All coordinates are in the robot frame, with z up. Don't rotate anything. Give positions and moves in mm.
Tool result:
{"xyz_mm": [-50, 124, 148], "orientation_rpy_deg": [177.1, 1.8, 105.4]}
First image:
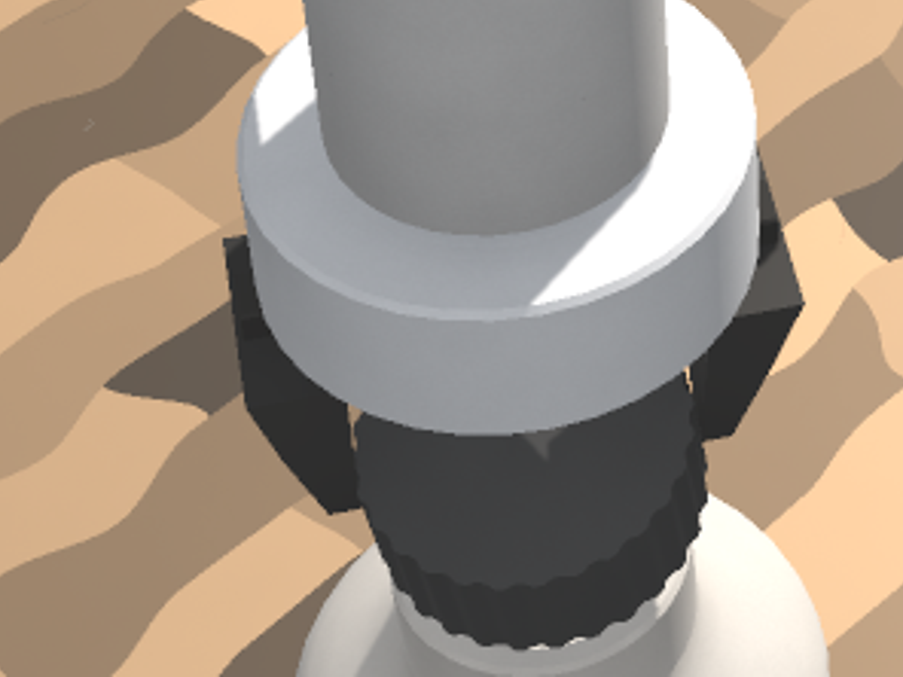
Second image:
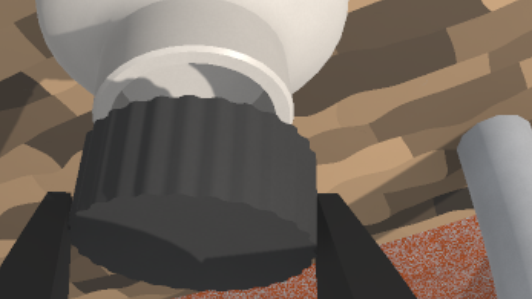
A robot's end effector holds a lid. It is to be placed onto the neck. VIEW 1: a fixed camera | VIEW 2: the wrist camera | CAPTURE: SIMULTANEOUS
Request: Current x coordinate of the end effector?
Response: -50 mm
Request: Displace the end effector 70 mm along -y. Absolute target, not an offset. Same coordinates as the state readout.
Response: [-50, 54, 148]
